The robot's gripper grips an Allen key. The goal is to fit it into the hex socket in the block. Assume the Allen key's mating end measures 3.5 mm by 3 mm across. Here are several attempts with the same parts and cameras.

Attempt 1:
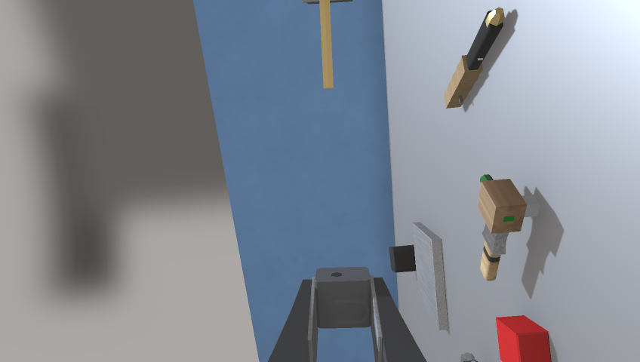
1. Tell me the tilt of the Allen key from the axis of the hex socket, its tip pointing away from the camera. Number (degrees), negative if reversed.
0
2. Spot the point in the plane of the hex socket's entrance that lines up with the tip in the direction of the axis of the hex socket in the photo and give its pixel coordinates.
[336, 274]
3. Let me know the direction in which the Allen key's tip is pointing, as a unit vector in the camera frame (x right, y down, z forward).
[0.05, 0.98, 0.17]
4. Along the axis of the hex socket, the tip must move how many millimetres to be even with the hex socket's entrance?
60 mm

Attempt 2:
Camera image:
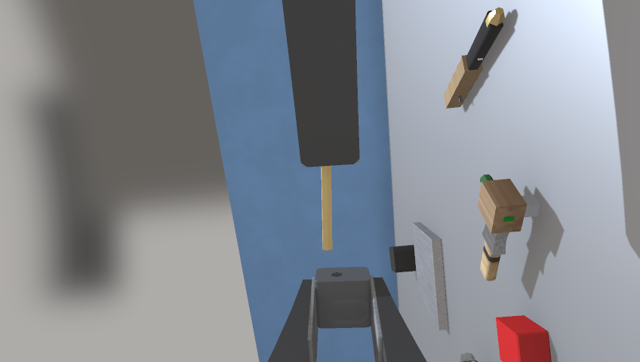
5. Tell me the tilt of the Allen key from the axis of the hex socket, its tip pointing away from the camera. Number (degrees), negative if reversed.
-3
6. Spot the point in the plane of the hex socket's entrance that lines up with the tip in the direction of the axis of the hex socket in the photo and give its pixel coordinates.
[328, 274]
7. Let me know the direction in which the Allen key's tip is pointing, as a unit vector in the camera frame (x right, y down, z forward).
[0.02, 0.99, 0.12]
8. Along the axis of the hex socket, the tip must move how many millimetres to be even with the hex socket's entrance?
9 mm

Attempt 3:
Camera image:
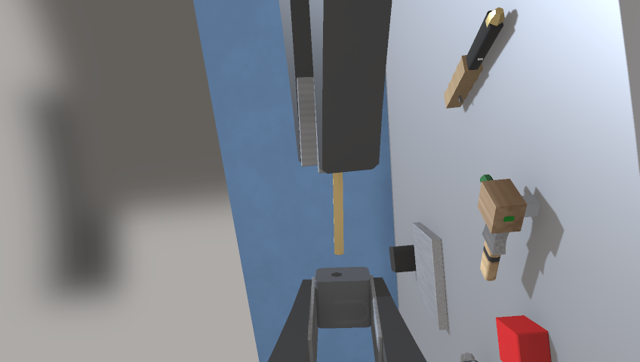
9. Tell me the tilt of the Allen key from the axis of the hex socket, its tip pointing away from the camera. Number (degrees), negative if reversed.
6
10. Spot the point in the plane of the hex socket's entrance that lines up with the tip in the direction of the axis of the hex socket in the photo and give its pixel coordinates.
[339, 274]
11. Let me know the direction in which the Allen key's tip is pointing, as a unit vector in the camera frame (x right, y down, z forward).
[0.03, 0.96, 0.27]
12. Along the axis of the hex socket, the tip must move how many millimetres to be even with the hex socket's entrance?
7 mm

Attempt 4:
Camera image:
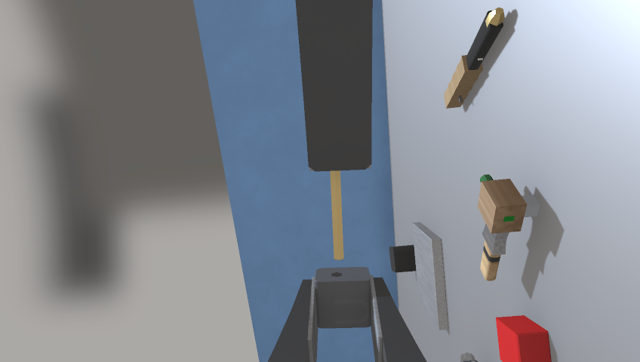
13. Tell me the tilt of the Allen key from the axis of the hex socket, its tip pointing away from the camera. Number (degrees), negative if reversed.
0
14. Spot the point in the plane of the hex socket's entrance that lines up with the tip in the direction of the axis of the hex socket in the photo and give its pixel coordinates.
[339, 282]
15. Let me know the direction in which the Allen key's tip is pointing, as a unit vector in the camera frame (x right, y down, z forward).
[0.05, 0.98, 0.17]
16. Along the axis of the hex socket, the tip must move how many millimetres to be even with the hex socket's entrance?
8 mm

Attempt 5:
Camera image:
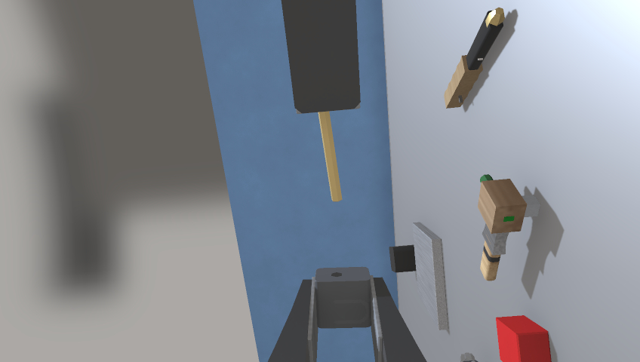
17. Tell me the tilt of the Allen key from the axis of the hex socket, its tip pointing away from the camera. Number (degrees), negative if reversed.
10
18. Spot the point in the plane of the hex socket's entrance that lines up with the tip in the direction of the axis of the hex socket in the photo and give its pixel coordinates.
[340, 275]
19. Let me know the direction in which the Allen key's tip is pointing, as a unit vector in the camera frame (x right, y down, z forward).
[0.15, 0.93, 0.33]
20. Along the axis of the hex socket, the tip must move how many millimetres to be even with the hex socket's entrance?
25 mm

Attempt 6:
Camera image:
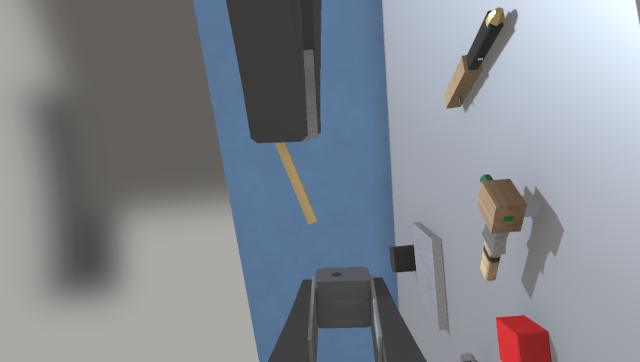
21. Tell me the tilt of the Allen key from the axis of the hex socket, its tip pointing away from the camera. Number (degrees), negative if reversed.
-8
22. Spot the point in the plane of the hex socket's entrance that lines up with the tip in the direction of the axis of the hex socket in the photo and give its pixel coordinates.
[315, 273]
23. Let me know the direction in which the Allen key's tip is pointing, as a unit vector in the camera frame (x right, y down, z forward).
[0.38, 0.92, 0.03]
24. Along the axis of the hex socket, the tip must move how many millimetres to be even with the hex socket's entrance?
17 mm

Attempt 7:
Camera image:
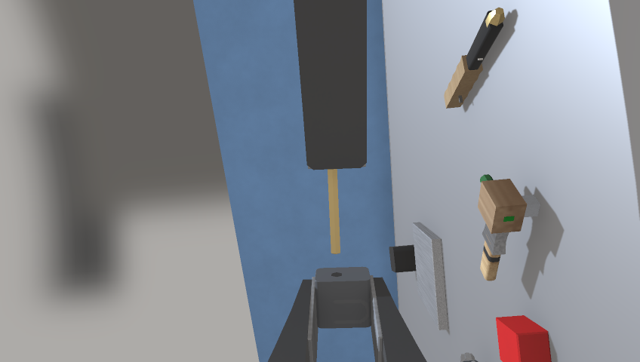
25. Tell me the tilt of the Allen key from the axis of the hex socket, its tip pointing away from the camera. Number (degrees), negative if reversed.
0
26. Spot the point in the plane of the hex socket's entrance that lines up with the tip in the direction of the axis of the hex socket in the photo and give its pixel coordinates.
[336, 274]
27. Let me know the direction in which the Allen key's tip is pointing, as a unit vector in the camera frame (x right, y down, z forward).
[0.05, 0.98, 0.17]
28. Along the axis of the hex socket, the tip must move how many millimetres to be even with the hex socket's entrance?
8 mm
